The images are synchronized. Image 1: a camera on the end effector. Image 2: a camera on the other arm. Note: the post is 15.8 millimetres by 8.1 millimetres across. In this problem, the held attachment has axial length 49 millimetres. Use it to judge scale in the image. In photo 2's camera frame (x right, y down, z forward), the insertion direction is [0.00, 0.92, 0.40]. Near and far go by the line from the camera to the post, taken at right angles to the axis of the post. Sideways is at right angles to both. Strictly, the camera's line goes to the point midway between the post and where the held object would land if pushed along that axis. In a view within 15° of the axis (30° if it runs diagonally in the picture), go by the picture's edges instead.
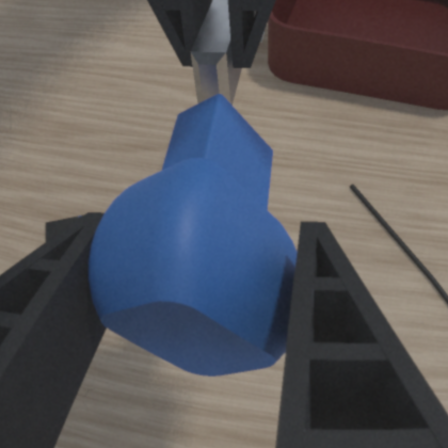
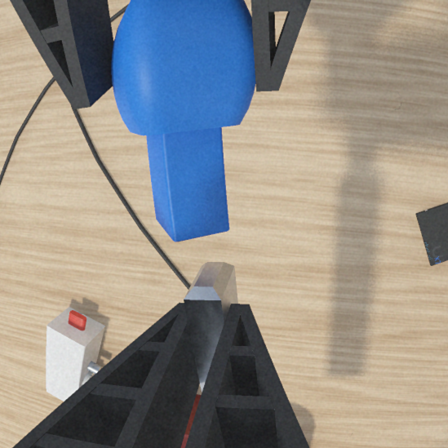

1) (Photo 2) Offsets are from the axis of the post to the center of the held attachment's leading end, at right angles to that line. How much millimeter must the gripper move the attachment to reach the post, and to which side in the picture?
3.0 mm to the right
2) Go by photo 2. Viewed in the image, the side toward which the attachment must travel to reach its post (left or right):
Right
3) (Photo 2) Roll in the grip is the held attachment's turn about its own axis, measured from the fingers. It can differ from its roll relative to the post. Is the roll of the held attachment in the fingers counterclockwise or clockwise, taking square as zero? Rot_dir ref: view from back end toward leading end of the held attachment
counterclockwise
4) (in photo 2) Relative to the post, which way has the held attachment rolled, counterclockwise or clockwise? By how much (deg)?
32° counterclockwise
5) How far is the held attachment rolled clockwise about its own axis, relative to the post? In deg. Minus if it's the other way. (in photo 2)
-32
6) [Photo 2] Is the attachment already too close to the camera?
No
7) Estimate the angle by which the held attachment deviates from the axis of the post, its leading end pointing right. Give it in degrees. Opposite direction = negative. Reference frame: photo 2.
1
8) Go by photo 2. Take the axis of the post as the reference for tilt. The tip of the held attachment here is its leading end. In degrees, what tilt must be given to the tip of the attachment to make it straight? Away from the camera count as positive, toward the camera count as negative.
+3°
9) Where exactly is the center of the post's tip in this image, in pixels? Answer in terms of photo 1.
[209, 86]
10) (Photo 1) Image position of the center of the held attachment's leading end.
[226, 133]
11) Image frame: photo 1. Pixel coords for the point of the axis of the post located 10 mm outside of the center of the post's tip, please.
[200, 114]
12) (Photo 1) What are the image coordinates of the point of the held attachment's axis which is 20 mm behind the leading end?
[212, 204]
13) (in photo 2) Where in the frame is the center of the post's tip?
[209, 273]
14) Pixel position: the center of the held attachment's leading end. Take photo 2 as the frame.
[190, 224]
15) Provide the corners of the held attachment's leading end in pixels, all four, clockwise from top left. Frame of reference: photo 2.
[155, 219], [203, 210], [231, 231], [174, 243]
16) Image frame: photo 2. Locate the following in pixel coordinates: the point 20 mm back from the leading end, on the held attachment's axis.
[181, 135]
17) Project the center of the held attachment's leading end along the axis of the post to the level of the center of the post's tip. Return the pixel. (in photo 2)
[194, 262]
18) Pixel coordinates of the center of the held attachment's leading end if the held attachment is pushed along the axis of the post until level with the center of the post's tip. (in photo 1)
[233, 106]
